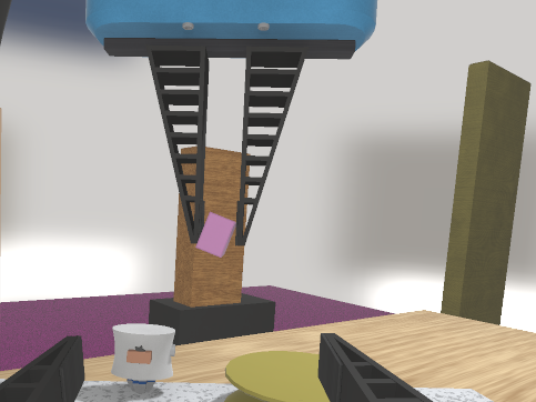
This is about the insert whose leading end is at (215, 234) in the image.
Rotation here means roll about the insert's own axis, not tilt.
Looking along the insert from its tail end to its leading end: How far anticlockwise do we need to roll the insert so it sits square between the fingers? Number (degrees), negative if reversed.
-20
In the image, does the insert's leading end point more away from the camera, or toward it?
Toward
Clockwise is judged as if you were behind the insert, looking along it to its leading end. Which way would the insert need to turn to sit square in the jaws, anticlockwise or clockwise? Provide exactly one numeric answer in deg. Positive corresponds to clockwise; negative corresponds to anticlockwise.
20
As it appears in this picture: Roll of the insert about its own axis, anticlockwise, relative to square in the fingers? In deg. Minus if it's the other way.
-20
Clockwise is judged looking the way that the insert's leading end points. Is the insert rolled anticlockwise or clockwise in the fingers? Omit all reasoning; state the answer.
Anticlockwise
